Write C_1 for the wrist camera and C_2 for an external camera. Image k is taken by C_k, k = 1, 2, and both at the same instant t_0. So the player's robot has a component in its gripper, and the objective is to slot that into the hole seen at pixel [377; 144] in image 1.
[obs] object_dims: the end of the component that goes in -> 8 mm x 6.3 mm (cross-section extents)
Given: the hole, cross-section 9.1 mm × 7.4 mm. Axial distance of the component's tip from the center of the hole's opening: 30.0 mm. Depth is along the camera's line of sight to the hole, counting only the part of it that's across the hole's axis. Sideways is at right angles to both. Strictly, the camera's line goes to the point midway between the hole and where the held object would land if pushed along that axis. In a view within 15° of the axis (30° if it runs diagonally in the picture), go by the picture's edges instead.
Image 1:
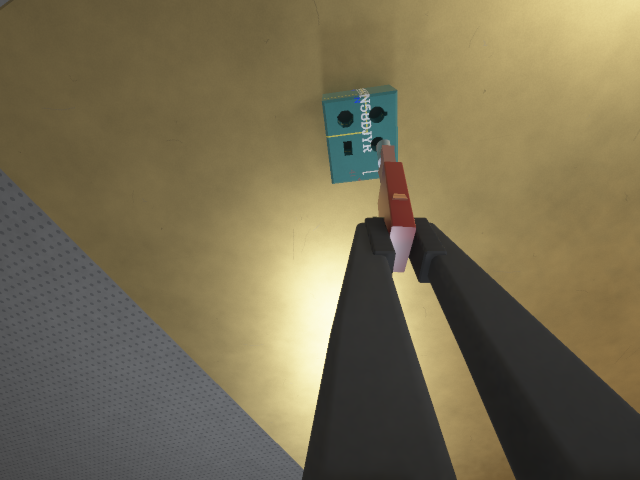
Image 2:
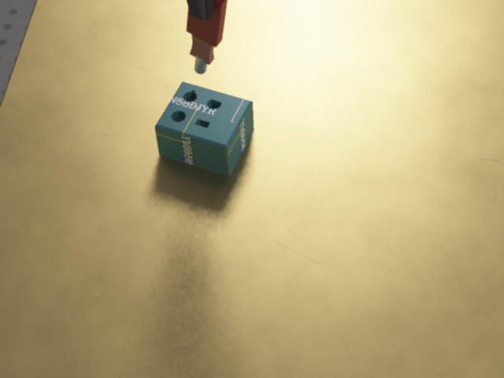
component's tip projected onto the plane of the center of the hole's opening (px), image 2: (203, 101)
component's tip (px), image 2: (200, 69)
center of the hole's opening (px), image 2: (214, 103)
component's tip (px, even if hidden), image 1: (384, 146)
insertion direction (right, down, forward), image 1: [0.03, -0.53, 0.85]

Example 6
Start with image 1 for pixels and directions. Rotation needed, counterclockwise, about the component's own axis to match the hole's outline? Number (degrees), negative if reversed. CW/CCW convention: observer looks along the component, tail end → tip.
+8

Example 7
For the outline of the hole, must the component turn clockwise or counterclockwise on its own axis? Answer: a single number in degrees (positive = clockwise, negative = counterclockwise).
-8
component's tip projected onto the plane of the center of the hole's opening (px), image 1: (376, 132)

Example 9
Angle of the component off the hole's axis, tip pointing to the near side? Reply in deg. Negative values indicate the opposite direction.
+8

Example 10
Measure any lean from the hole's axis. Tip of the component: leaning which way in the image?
Right

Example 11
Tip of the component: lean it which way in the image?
Left
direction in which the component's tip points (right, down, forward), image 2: [-0.11, 0.48, 0.87]
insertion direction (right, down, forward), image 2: [0.03, 0.61, 0.79]
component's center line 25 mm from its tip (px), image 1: (387, 171)
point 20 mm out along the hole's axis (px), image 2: (212, 82)

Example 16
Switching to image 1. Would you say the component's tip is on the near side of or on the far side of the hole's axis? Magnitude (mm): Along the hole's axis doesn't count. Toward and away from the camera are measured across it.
6.9 mm to the near side

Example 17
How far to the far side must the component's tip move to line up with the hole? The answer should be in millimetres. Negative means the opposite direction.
+6.9
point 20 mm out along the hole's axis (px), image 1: (382, 154)
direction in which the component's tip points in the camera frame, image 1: [0.09, -0.68, 0.72]
